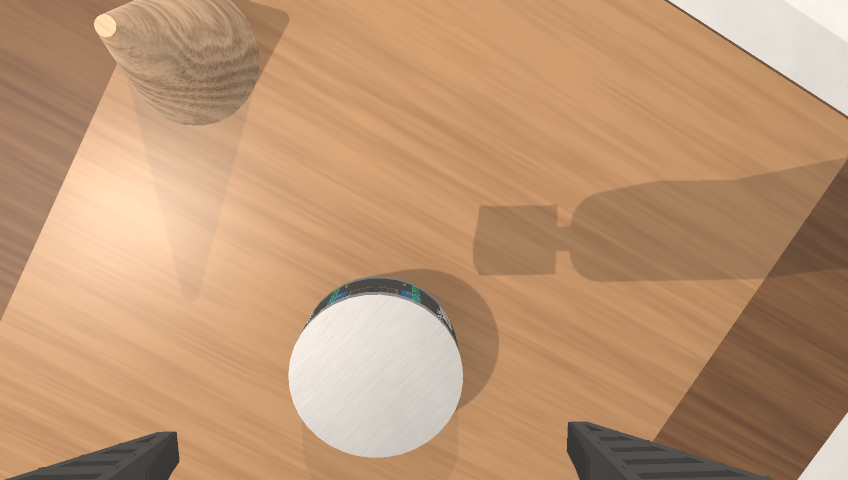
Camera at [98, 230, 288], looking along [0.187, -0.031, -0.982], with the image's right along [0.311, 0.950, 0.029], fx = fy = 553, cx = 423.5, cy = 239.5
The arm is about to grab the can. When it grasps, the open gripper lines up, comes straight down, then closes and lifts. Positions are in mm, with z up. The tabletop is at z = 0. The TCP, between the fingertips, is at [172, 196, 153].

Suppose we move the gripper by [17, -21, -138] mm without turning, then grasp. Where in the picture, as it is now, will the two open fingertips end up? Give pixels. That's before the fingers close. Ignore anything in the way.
[262, 339] and [462, 335]

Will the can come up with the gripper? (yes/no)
yes

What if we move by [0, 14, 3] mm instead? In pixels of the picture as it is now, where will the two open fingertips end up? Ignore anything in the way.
[225, 437] and [623, 427]

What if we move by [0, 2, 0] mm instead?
[184, 444] and [573, 434]
